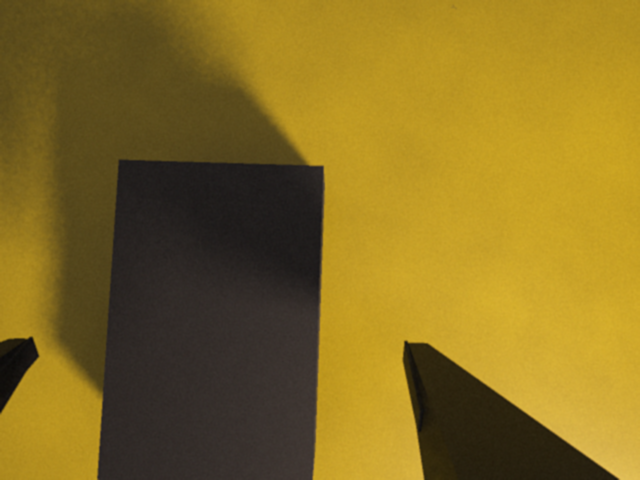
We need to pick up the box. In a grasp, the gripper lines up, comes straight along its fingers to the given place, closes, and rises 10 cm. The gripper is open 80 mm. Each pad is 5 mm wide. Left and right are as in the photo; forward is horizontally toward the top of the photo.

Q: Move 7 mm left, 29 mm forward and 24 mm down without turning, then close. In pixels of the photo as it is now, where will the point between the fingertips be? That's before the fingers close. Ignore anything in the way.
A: (217, 228)

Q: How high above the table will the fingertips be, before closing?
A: 9 mm

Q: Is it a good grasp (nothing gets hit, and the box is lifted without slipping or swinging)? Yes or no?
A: Yes

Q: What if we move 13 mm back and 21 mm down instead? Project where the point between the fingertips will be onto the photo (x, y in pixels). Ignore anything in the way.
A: (237, 384)
